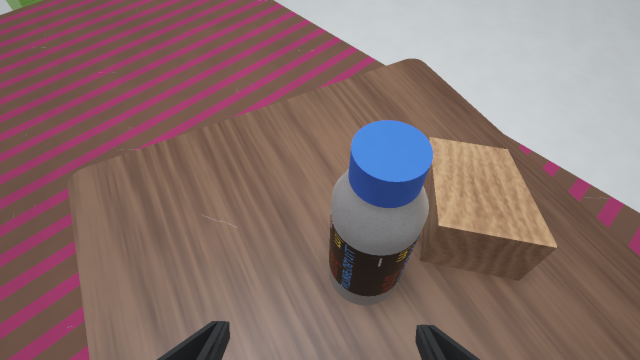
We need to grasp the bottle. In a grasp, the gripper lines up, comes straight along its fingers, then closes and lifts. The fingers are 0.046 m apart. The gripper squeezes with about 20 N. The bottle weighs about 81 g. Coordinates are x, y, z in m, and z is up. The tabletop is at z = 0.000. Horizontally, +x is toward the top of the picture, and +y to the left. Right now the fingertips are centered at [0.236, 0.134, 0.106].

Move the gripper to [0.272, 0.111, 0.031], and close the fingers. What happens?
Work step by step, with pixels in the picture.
Open fingertips: [320, 292] and [418, 293]
Their height above the table: 0.031 m
Way in: clear.
Between the pads: nothing. They close 0.003 m short of it.
Answer: The fingers miss it, and close on air.
